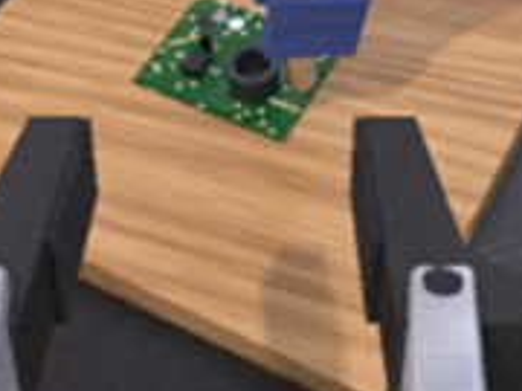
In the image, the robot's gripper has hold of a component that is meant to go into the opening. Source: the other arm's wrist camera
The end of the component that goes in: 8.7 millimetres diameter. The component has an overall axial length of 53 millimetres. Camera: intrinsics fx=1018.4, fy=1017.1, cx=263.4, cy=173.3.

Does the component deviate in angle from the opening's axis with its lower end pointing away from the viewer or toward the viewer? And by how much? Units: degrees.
Hard to tell from this view: somewhere between 9 degrees toward and 22 degrees away. I'd look again from closer, or from another side.
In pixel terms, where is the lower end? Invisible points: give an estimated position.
(297, 79)
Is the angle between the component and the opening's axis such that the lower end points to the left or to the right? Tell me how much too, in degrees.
Left, 6 degrees
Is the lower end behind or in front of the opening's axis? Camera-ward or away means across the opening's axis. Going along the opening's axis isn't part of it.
In front
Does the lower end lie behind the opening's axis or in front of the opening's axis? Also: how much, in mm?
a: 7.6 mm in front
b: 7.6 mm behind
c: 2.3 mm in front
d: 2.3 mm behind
a
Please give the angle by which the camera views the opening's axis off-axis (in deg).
41 degrees
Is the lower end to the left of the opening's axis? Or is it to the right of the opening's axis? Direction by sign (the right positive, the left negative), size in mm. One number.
11.4
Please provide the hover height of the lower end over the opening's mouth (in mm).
0.6 mm
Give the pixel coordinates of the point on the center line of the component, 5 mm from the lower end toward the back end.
(298, 66)
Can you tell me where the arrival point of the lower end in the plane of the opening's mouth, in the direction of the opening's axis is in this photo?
(297, 80)
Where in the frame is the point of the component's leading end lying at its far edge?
(296, 67)
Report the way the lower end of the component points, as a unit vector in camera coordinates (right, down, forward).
[-0.04, 0.60, 0.80]
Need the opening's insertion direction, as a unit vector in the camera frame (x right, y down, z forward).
[0.06, 0.57, 0.82]
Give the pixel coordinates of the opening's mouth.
(252, 62)
